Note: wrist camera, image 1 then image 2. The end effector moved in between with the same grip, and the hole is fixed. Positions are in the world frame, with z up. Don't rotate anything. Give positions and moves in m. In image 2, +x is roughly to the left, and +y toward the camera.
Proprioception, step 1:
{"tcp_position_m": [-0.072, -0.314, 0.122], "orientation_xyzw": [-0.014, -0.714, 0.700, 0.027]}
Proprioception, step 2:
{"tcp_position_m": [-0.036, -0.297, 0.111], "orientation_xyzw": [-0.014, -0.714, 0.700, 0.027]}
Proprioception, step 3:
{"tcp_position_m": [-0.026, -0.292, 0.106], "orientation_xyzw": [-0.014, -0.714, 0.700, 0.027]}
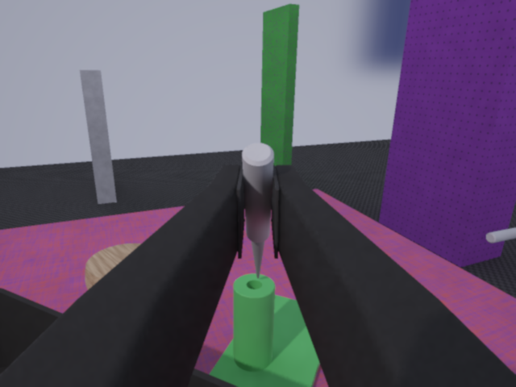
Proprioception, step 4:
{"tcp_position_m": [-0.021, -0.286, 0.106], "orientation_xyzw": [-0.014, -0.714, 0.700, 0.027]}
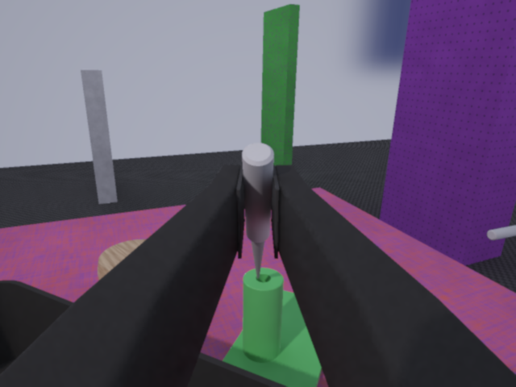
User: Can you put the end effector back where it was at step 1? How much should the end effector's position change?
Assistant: [-0.051, -0.028, 0.016]
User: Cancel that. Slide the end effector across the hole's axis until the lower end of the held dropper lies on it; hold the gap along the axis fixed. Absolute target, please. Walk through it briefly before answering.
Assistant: Now at [-0.021, -0.286, 0.106]
Move by [-0.003, -0.002, 0.000]
x: -0.021 - 0.003 = -0.024
y: -0.286 - 0.002 = -0.288
z: 0.106 + 0.000 = 0.106
Final answer: [-0.024, -0.288, 0.106]
